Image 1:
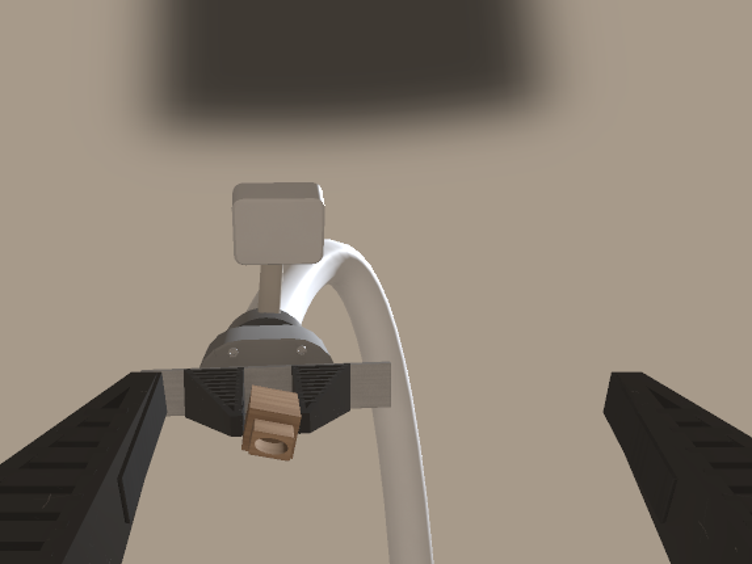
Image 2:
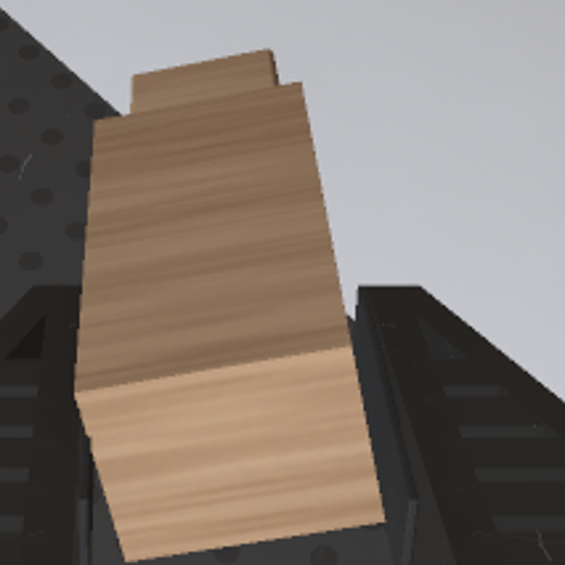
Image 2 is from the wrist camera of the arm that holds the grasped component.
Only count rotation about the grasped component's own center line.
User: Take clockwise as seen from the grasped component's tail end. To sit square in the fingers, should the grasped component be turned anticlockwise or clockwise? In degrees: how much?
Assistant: clockwise, 13°

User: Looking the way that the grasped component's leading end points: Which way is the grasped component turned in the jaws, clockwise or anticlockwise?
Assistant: anticlockwise

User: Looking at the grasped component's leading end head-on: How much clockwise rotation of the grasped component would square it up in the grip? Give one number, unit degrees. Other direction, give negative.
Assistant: -13
